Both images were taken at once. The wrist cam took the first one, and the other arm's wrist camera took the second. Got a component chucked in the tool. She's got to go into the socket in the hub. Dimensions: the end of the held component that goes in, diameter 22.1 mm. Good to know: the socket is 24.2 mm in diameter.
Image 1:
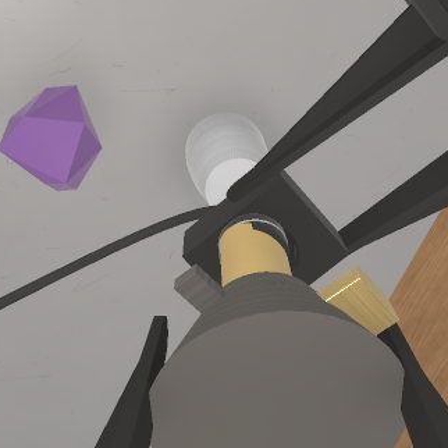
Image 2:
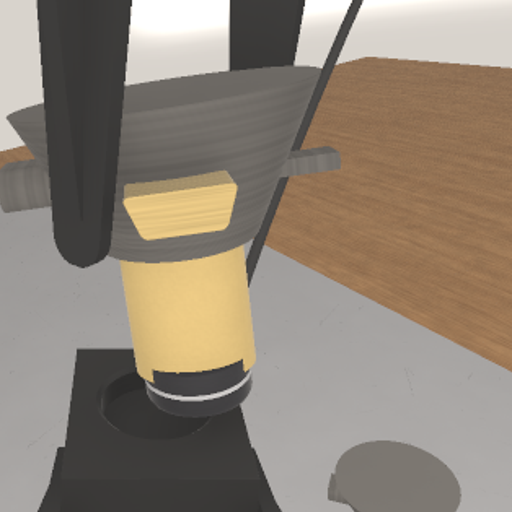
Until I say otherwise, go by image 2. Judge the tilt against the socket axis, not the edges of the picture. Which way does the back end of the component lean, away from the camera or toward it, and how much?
Away from the camera, 5 degrees.
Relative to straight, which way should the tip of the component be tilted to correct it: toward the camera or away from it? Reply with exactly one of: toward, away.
away
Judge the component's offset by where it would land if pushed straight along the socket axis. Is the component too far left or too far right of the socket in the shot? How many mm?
Right, 9 mm
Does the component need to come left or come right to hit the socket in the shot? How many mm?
Left, 9 mm
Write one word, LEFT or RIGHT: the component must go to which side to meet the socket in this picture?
LEFT
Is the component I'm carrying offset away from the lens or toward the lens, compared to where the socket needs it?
It's offset toward the lens.
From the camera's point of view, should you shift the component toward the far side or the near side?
The far side
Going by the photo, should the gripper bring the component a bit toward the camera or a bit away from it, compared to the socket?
A bit away from the camera, 2 mm.
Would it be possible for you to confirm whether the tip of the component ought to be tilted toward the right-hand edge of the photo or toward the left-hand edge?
It ought to be tilted toward the left-hand edge.
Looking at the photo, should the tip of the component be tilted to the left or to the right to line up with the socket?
To the left.
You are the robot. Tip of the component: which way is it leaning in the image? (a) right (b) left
a
